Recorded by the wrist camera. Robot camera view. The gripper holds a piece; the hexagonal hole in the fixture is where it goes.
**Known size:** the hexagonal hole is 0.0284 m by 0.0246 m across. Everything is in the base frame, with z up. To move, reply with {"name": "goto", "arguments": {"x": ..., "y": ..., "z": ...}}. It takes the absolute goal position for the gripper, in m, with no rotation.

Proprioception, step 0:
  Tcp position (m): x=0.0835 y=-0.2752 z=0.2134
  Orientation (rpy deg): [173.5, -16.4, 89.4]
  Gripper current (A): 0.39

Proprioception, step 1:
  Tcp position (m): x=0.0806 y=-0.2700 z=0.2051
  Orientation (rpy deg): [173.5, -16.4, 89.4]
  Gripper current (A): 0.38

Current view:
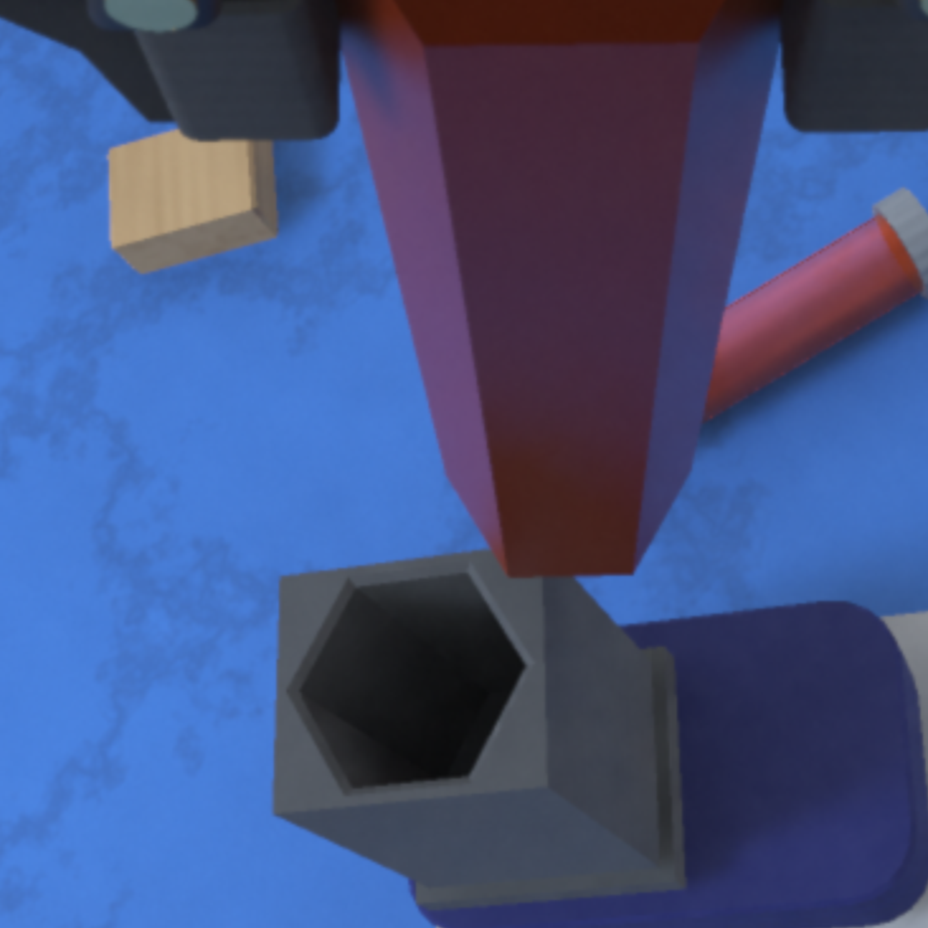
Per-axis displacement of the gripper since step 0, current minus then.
x=-0.0029 y=0.0052 z=-0.0083
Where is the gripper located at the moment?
x=0.0806 y=-0.2700 z=0.2051
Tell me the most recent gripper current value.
0.38 A
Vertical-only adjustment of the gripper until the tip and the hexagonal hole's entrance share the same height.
{"name": "goto", "arguments": {"x": 0.0806, "y": -0.2700, "z": 0.1981}}
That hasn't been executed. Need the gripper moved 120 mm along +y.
{"name": "goto", "arguments": {"x": 0.0806, "y": -0.1500, "z": 0.2051}}
